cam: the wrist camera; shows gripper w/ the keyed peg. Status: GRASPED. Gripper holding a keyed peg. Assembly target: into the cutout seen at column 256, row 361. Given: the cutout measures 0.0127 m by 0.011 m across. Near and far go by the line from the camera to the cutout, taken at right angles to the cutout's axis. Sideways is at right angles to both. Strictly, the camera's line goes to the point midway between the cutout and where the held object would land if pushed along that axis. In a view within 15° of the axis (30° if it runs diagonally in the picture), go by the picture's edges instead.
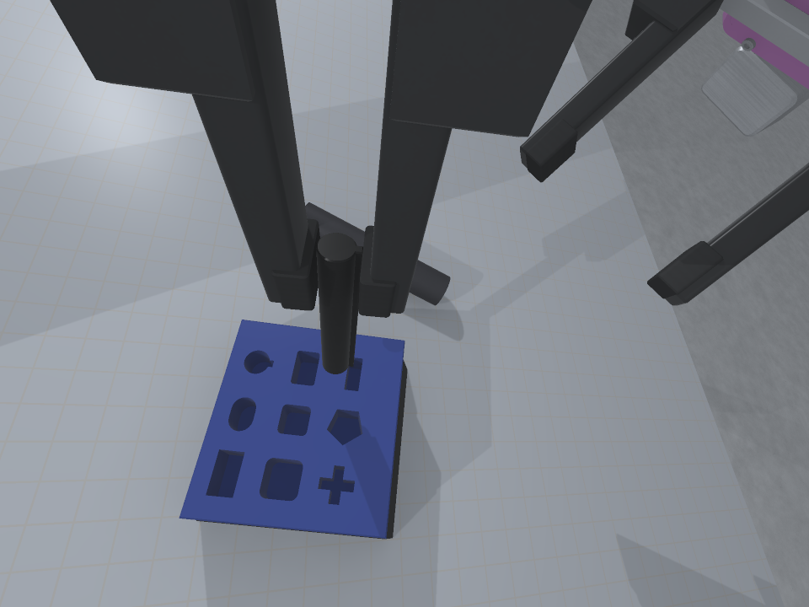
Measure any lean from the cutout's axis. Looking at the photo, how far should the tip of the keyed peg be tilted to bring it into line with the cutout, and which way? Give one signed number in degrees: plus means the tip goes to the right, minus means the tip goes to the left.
4°
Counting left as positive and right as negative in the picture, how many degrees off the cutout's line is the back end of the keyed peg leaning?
-4°
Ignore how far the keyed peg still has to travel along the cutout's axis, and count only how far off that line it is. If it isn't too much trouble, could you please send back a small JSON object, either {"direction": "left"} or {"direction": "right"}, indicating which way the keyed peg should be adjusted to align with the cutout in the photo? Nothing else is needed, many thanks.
{"direction": "left"}
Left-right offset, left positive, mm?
-30.0 mm
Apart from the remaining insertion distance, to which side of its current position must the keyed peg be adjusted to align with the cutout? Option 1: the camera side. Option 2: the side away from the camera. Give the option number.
2
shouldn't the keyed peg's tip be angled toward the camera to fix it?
no
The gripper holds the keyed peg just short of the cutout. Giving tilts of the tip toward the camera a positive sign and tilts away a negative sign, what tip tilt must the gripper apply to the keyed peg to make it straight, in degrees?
-6°
